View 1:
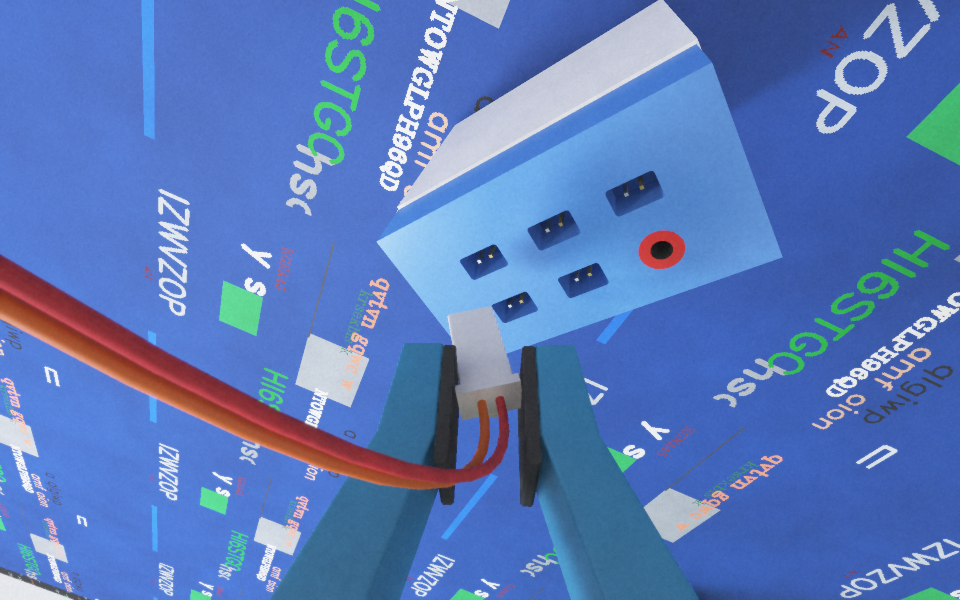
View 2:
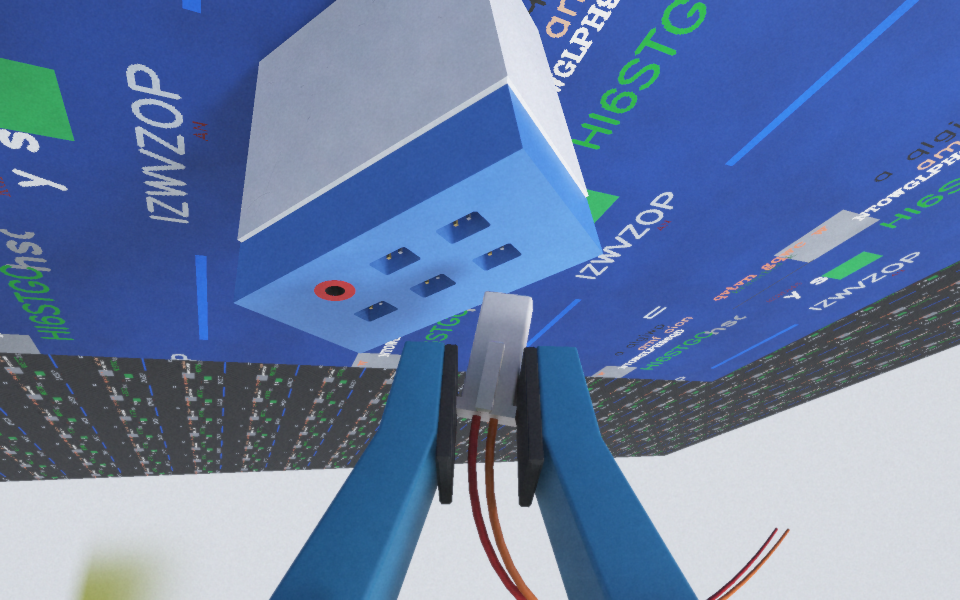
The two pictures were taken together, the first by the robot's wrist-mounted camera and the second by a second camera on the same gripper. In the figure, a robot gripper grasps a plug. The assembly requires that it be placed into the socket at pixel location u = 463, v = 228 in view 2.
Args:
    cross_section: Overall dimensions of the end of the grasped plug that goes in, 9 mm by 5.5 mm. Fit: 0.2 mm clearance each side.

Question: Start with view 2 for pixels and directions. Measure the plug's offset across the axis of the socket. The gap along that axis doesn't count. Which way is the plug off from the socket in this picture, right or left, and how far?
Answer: Right, 6.4 mm
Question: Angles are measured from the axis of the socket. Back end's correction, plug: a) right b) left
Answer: a
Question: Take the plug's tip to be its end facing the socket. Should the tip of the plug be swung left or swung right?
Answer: It should be swung left.
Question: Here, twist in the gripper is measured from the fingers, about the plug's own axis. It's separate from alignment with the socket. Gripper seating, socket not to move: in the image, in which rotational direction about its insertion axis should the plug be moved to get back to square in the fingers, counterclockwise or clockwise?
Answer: Clockwise
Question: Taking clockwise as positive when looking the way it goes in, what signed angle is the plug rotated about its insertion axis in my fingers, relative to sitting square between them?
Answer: -8°
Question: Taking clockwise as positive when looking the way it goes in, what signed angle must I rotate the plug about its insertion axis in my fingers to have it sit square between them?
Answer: 8°
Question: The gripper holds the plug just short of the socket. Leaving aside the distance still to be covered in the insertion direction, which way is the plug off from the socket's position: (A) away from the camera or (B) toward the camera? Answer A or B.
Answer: A
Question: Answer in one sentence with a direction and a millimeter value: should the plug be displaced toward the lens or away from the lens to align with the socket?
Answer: It should be displaced 6.6 mm toward the lens.
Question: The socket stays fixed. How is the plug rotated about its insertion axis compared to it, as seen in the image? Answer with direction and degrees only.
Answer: clockwise 25 degrees
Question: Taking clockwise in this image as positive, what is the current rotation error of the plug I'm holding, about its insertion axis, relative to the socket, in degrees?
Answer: +25°
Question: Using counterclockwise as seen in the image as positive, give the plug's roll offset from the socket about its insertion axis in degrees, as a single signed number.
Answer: -25
